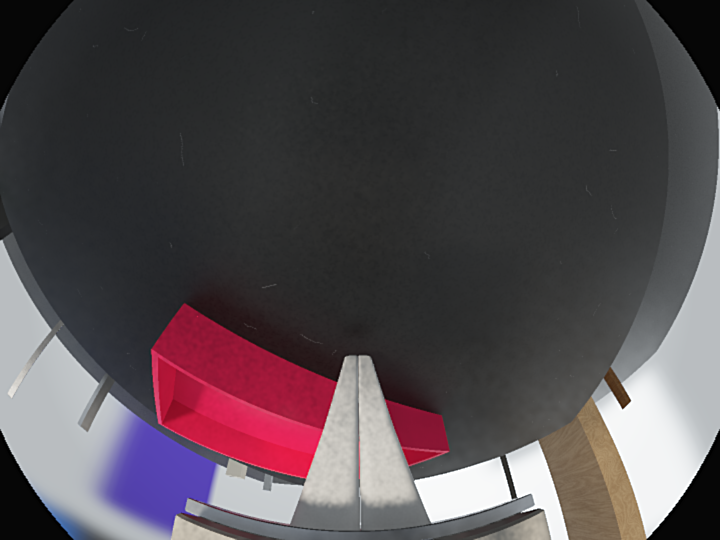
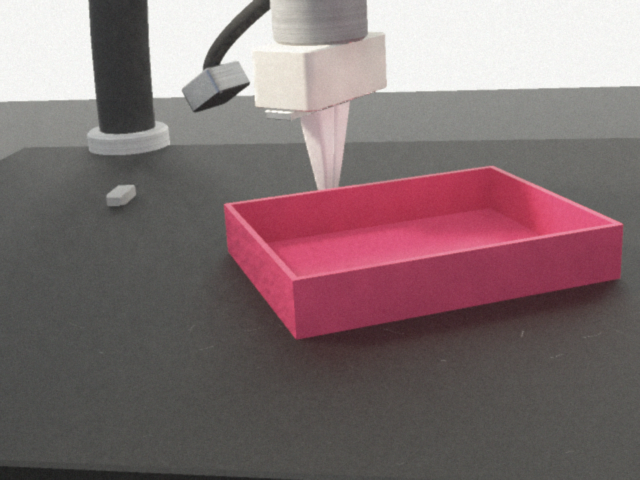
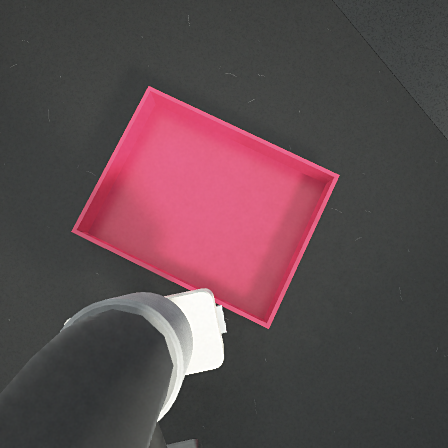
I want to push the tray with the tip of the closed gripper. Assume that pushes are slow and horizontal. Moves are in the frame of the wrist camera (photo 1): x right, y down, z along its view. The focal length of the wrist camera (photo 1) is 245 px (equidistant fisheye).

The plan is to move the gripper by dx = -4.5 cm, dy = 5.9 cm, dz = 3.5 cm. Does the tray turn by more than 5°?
No
